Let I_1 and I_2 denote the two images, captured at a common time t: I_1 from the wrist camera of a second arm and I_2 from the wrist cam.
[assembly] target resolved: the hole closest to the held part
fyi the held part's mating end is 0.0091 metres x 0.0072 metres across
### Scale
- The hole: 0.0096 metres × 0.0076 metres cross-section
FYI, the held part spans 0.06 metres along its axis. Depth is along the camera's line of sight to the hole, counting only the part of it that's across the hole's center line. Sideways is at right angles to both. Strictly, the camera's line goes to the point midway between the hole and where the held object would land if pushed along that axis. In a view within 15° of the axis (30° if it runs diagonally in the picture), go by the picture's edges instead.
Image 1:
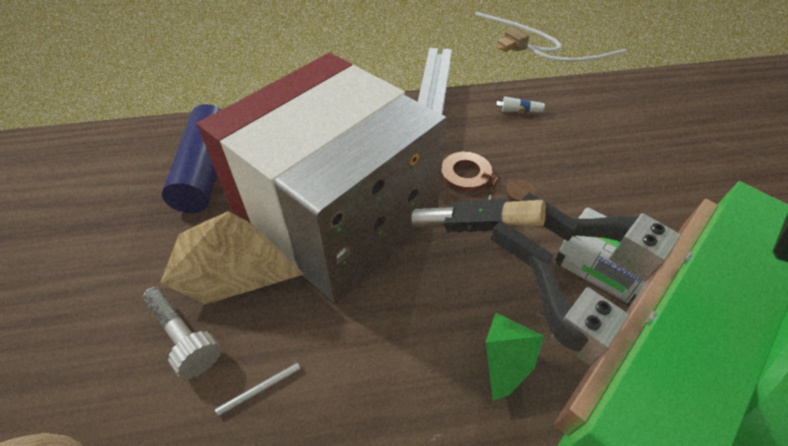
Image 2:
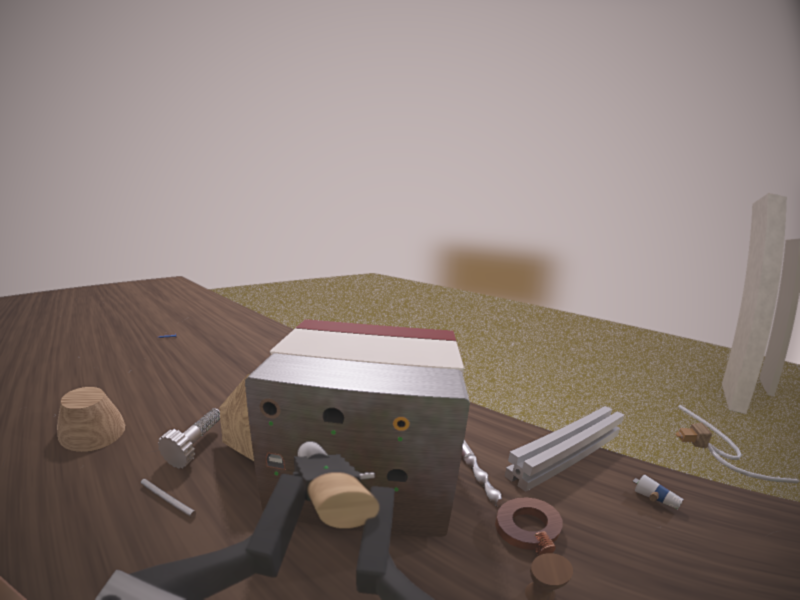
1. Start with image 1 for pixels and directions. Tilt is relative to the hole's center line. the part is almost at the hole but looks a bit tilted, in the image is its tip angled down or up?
its tip is angled down.

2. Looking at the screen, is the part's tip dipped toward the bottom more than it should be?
Yes

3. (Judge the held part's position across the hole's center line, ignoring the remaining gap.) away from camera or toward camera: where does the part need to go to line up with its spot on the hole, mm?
away from camera, 1.0 mm

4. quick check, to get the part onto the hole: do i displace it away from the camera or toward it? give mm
away from the camera, 1.0 mm

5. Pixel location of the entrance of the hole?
(378, 187)

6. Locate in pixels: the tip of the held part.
(415, 218)

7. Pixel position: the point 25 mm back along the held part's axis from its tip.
(464, 216)

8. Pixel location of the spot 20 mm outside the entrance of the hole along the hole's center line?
(407, 207)

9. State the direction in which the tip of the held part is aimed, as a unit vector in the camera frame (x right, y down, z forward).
[-0.87, 0.04, 0.48]

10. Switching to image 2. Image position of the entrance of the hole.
(333, 417)

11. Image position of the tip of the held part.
(310, 453)

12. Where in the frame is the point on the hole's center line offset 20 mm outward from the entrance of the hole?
(322, 442)

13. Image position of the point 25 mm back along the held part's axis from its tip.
(321, 470)

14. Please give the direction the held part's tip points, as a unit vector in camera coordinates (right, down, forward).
[-0.36, 0.19, 0.91]

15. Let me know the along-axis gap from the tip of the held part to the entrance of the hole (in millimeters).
27.6

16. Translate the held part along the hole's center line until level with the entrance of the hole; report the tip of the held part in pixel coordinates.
(327, 417)

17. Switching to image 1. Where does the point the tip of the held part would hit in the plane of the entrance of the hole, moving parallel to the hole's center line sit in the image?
(374, 191)
